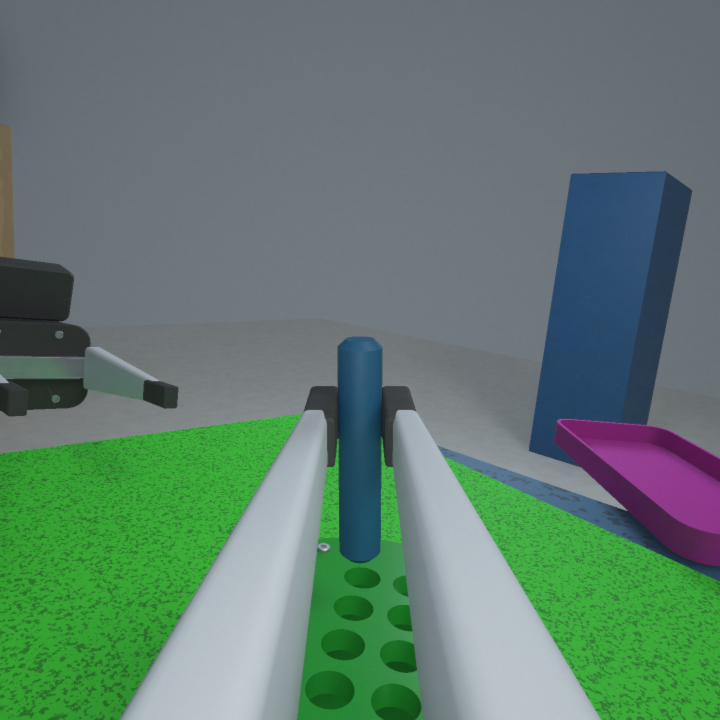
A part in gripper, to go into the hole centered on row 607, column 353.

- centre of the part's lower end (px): (359, 555)
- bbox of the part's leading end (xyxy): [346, 548, 373, 563]
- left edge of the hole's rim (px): (333, 605)
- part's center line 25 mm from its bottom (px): (359, 465)
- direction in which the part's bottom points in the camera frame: [0.00, 0.97, 0.23]
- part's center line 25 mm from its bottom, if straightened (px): (368, 464)
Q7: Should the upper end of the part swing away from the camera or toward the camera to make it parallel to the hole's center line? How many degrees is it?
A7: 3° away
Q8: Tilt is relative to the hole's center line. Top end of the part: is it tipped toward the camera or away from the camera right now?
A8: toward
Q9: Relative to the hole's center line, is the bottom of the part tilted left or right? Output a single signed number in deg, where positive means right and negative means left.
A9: 5
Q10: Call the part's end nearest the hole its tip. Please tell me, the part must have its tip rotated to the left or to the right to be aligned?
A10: To the left.
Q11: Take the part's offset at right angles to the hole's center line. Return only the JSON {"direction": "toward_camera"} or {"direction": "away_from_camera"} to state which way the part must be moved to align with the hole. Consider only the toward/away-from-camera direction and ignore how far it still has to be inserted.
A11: {"direction": "away_from_camera"}
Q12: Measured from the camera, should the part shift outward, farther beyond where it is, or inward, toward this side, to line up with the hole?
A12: Outward
